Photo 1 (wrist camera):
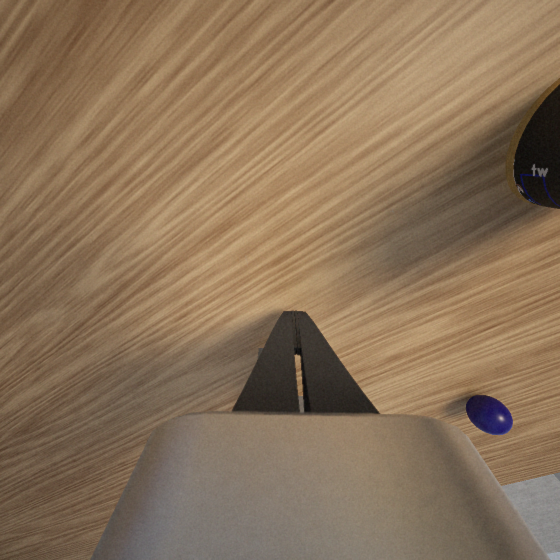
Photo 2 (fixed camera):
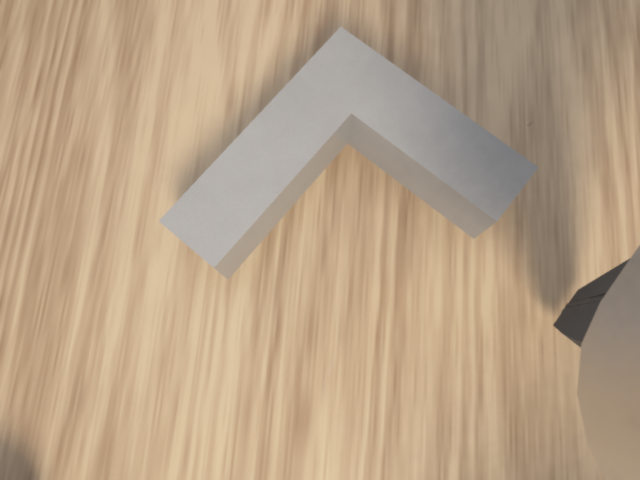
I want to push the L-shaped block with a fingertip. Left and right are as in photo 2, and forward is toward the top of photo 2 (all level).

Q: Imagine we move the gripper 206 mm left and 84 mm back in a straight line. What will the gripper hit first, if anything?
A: The ball
